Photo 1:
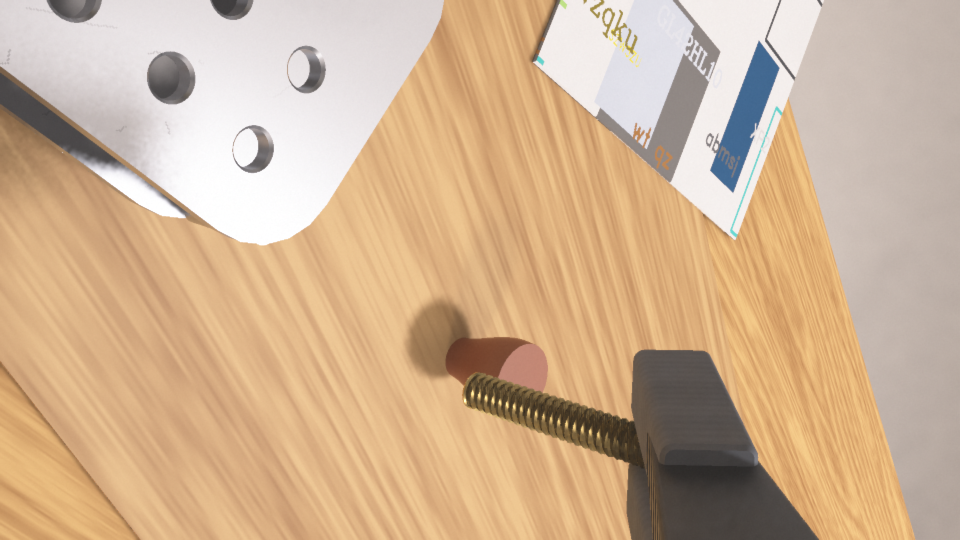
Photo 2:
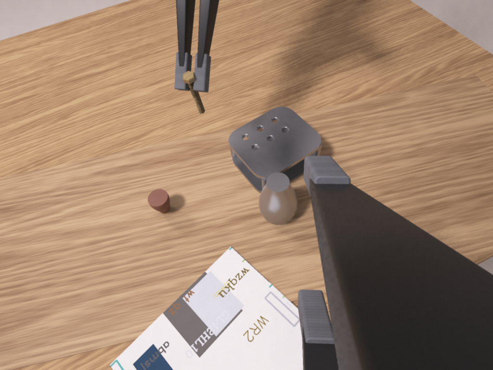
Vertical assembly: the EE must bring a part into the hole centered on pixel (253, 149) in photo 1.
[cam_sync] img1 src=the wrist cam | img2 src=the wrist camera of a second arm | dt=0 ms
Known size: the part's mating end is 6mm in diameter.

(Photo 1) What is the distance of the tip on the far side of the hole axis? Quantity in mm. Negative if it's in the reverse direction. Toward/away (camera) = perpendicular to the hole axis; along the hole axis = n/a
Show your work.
Photo 1: tip at [472, 389], hole at [253, 149]
Photo 2: tip at [201, 111], hole at [245, 136]
Let g be the gap along the axis, d the offset away from photo 1's camera, and s the offset downward in photo 1
s ≈ 26.5 mm
In photo 1 it looks 39.2 mm out along the axis: 0.54 g + 0.83 d - 0.13 s = 39.2
In photo 2 it looks 28.2 mm out along the axis: 0.66 g - 0.54 d + 0.52 s = 28.2
Solving: g = 41.7 mm, d = 24.3 mm
Answer: 24.3
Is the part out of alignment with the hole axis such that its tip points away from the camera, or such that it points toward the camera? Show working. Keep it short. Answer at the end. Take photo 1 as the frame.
If it were straight, the part would be seen about 49° from end-on
It's seen about 55° from end-on
Its tail end leans 55 - 49 = 6° away from the camera, so its tip points toward the camera
Answer: toward
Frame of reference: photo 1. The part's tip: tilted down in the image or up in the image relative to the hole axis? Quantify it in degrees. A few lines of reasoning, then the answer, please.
Tip at [472, 389]
20 mm back along its center line: [581, 425]
If it were straight, that would be at [572, 429]
The difference has a component of 5.8 px up in the image
At about 7.01 px/mm, that's 5.8 / 7.01 = 0.8 mm
Its tail end leans asin(0.8 / 20) = 2° that way, so its tip points down in the image
Answer: down, 2 deg
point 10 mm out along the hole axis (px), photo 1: [287, 156]
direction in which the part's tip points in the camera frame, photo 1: [-0.78, -0.19, 0.59]
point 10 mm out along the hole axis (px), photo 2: [244, 130]
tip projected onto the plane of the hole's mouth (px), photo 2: [210, 141]
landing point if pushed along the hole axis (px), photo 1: [316, 326]
